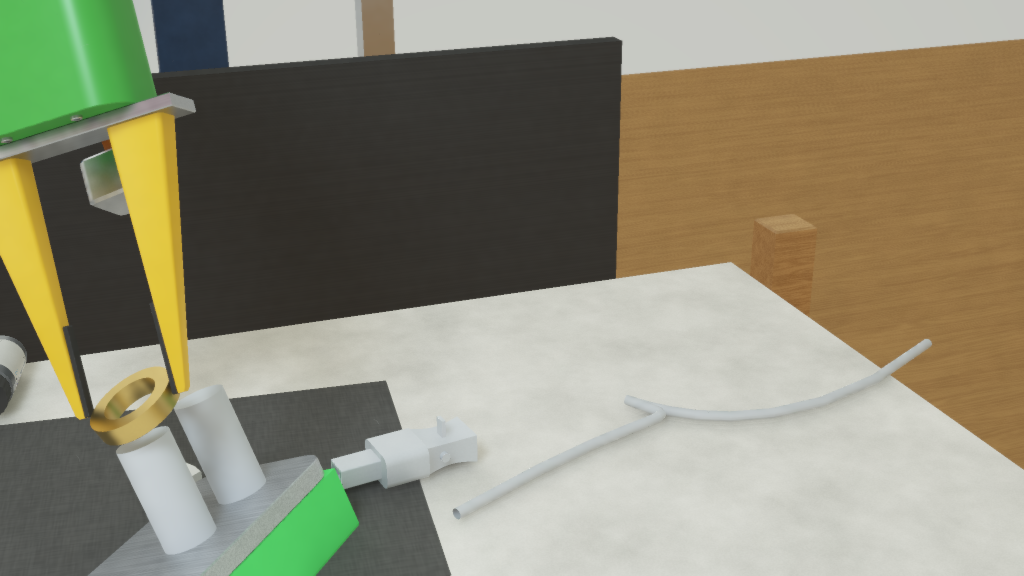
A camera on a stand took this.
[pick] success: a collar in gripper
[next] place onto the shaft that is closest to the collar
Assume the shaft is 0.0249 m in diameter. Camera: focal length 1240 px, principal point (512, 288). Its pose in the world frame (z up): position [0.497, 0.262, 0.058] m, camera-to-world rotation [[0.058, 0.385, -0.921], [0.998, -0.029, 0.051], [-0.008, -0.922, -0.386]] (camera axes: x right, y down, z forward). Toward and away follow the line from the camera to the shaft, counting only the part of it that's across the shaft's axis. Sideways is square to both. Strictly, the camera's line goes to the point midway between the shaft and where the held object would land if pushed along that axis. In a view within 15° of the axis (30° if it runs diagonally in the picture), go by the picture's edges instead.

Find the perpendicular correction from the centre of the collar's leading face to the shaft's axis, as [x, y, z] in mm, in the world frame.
[1.0, -4.3, -1.4]
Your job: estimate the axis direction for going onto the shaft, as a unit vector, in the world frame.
[0.15, 0.34, -0.93]
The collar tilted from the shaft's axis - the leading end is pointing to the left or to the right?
Right
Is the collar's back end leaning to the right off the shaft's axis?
No
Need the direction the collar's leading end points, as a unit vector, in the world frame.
[-0.16, 0.43, -0.89]
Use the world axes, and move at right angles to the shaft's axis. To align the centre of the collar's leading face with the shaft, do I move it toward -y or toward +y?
-y
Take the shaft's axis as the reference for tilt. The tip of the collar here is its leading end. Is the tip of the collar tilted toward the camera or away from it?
away
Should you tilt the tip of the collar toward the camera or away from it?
toward
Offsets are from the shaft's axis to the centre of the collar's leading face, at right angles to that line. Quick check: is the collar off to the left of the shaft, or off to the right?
It's off to the right.
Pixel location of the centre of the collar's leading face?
(141, 412)
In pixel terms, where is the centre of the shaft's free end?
(142, 439)
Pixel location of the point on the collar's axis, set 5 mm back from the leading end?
(134, 404)
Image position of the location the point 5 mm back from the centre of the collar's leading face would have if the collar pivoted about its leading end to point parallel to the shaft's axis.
(136, 402)
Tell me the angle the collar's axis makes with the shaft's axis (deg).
18°
